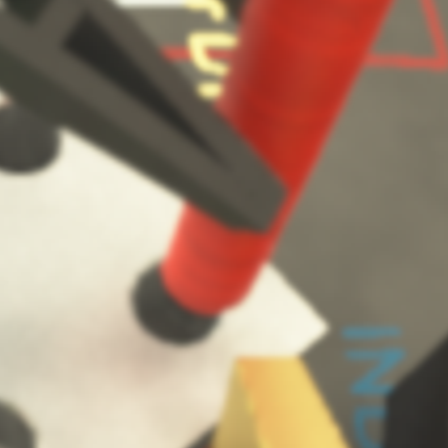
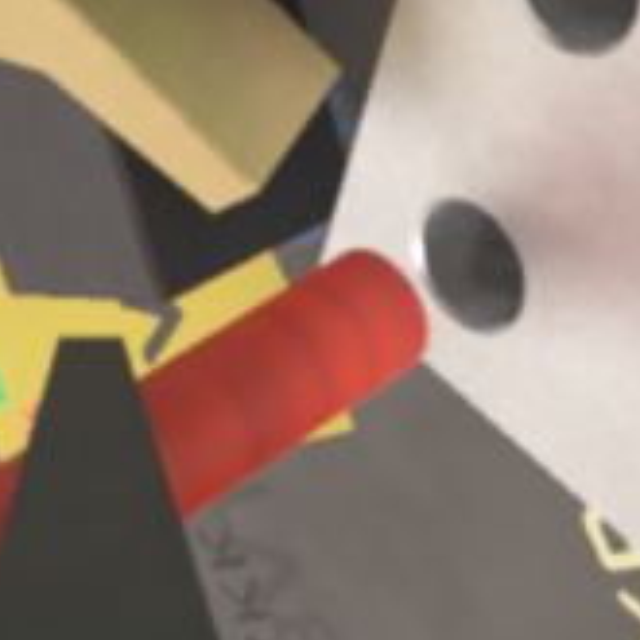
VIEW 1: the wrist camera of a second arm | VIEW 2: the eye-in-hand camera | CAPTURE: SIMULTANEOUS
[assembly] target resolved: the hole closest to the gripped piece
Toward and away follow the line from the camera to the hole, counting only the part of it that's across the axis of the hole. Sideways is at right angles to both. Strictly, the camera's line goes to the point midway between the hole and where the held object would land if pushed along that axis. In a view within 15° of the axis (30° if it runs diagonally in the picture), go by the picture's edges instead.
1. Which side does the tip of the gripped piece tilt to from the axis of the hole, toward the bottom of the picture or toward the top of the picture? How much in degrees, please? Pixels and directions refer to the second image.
up, 3°
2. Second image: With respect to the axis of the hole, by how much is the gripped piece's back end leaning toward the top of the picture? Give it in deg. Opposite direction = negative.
-3
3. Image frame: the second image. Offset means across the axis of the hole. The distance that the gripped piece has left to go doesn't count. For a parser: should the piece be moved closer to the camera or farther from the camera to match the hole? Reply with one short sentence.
It should be moved closer to the camera.
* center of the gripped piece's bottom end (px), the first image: (209, 272)
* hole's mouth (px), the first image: (178, 300)
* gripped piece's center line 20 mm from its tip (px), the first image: (255, 159)
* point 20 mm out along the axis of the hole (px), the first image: (219, 208)
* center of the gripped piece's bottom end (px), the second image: (378, 307)
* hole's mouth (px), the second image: (467, 266)
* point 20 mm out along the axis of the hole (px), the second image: (262, 383)
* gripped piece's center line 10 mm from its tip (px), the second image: (277, 373)
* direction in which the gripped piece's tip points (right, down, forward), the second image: [0.70, -0.39, 0.60]
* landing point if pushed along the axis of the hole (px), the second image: (451, 266)
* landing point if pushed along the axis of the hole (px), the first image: (194, 302)
